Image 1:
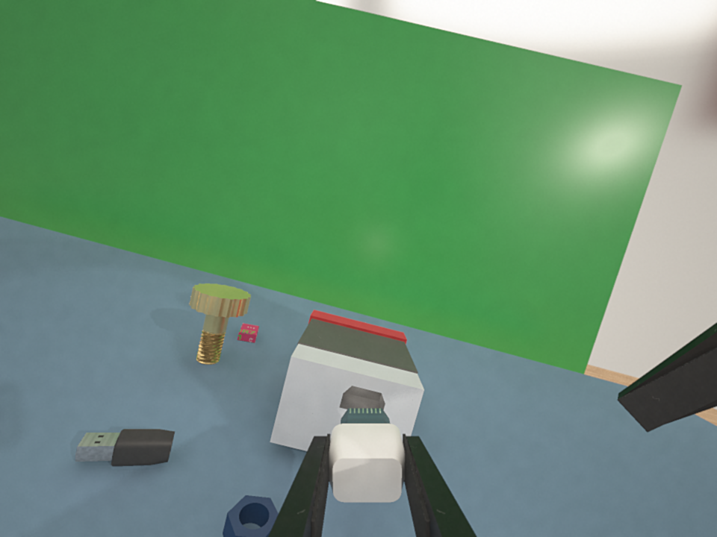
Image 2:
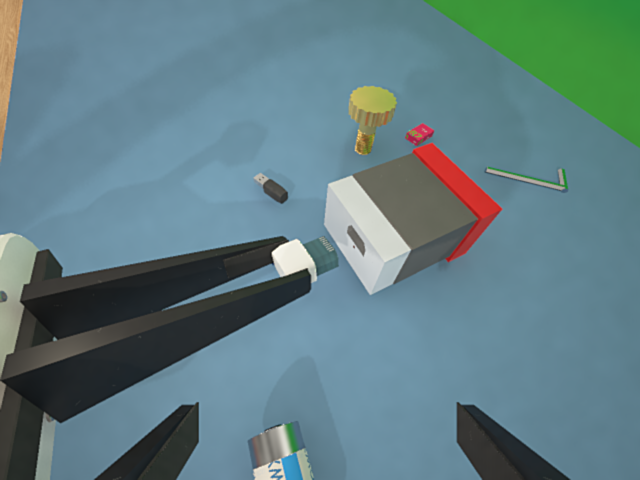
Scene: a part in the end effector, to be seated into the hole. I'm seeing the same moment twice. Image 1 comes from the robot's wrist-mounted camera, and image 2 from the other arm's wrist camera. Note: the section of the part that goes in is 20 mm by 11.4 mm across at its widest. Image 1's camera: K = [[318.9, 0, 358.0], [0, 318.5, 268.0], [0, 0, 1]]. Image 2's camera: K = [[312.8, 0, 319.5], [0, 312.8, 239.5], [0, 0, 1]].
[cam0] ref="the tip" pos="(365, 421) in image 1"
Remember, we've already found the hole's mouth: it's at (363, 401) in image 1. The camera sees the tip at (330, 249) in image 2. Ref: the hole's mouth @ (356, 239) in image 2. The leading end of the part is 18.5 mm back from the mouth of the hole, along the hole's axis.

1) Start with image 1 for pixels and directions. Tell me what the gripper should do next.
Twist the part 15 degrees clockwise, as seen from its back end. Shift the part 1.2 mm away from the viewer. Then push it straight in.

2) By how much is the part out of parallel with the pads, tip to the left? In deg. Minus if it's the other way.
0
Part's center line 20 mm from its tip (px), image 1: (366, 453)
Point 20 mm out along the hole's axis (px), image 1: (364, 425)
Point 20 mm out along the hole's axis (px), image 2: (327, 251)
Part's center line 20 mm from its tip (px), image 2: (299, 262)
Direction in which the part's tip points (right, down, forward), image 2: [0.88, -0.36, 0.30]
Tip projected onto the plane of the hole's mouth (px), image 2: (356, 238)
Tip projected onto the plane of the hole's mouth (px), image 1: (364, 398)
